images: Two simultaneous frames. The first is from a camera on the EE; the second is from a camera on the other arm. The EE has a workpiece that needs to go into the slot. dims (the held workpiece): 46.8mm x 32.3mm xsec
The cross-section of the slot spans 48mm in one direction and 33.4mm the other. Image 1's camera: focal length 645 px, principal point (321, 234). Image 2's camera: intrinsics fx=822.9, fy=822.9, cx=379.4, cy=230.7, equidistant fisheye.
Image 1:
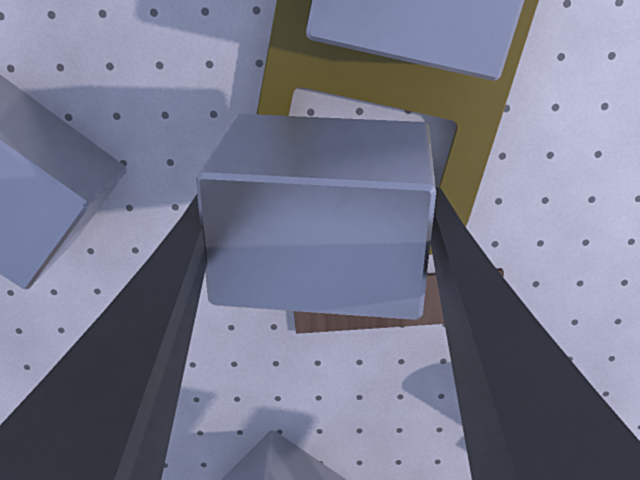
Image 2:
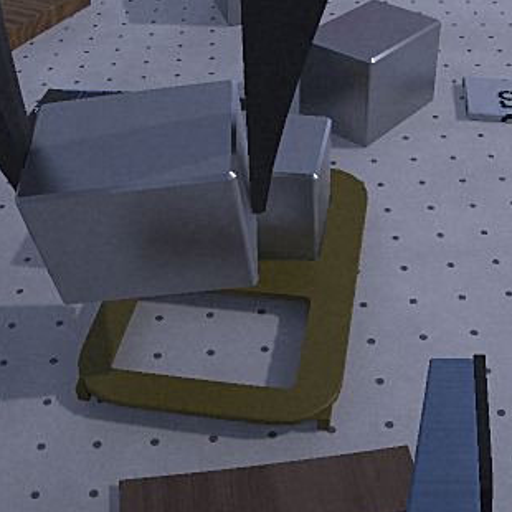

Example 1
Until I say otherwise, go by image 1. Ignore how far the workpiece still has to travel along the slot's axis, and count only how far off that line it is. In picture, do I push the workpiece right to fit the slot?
Yes
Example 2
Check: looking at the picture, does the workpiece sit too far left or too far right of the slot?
Too far left
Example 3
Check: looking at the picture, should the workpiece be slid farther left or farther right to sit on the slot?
Farther right
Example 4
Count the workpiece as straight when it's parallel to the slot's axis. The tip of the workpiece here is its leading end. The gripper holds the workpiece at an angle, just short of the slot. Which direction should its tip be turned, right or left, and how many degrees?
Left, 6 degrees
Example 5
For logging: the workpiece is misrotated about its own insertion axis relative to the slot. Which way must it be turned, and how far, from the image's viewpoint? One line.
clockwise 11 degrees
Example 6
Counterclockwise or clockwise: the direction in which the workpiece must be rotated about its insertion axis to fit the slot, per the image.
clockwise
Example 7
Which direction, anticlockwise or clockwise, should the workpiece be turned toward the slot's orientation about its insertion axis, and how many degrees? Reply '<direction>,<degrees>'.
clockwise,11
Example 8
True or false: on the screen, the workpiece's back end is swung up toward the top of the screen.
False
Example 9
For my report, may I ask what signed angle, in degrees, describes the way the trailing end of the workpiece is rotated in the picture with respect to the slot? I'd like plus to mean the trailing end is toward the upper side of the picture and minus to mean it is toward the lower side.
-9°
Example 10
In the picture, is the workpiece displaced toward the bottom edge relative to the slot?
No
